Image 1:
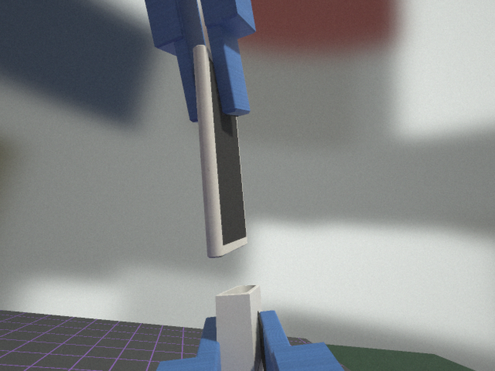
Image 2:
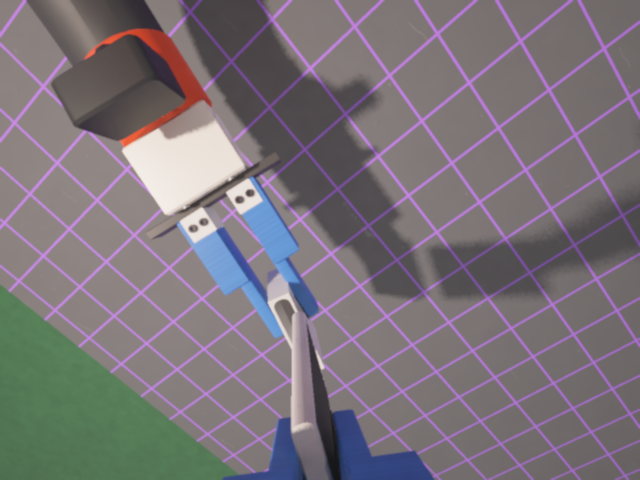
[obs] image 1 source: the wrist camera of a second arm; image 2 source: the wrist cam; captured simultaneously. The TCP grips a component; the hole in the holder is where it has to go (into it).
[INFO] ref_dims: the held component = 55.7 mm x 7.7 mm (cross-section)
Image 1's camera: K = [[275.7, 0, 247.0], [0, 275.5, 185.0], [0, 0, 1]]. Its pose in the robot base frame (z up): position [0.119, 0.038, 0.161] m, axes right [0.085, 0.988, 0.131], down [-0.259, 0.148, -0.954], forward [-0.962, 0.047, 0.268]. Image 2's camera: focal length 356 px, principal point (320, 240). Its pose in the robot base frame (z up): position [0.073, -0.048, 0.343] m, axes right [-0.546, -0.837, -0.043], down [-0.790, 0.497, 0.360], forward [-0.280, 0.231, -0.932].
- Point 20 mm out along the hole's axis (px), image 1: (239, 250)
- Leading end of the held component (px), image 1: (230, 250)
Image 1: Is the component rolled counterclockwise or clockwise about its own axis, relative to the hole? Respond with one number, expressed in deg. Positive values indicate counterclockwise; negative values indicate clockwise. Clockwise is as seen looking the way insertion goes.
-8
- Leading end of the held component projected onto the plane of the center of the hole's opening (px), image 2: (306, 335)
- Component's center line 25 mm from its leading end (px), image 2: (312, 374)
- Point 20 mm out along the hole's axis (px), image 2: (300, 354)
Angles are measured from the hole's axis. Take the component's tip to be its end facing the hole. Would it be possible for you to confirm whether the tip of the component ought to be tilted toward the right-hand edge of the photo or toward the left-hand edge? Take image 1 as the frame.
It ought to be tilted toward the left-hand edge.
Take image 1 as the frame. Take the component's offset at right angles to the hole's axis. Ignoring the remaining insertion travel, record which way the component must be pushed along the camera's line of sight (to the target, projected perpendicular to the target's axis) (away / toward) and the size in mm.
Toward, 3 mm
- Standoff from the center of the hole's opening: 21 mm
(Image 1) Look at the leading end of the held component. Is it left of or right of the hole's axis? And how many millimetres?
5 mm left
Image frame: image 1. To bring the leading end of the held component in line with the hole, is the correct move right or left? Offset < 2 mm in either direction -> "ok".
Right
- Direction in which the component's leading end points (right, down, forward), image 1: [0.09, 0.99, -0.11]
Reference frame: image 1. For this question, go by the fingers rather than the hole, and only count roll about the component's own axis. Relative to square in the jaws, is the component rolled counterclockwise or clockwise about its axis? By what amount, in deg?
10° counterclockwise
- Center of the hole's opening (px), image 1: (242, 288)
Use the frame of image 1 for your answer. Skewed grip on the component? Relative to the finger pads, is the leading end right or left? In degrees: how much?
0°
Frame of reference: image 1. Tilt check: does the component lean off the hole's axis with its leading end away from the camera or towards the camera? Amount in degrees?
10° away
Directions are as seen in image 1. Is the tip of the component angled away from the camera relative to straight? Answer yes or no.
yes
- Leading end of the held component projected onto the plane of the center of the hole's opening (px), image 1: (232, 289)
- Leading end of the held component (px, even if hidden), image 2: (310, 354)
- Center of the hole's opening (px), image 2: (297, 336)
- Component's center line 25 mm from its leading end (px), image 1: (227, 205)
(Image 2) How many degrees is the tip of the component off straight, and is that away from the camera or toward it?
10°, away from the camera
